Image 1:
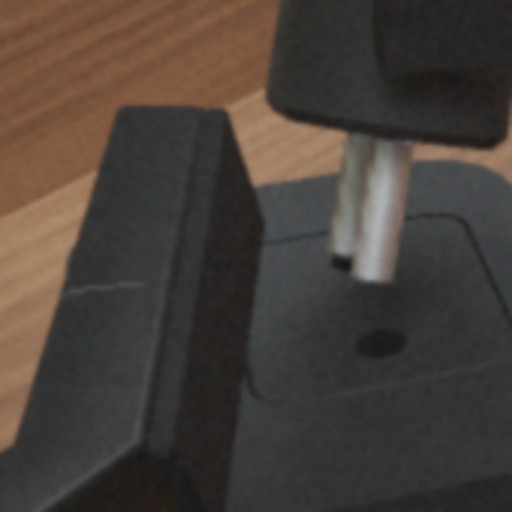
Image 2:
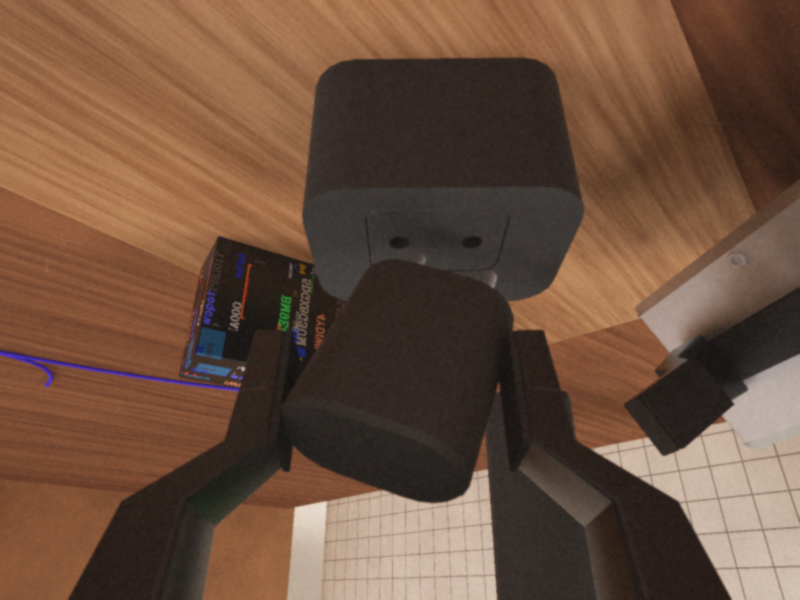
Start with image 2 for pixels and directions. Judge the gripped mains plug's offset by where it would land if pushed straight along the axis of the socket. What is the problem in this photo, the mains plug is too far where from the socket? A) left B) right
B

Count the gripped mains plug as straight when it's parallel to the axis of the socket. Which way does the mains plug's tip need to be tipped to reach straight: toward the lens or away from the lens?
Toward the lens, by 20°.

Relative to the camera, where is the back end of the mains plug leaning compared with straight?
Toward the camera

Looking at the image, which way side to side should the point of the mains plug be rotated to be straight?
Left

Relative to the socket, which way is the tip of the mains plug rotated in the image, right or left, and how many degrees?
Right, 18 degrees

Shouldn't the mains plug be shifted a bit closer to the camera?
Yes

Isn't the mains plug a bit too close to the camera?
No

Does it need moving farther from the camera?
No.
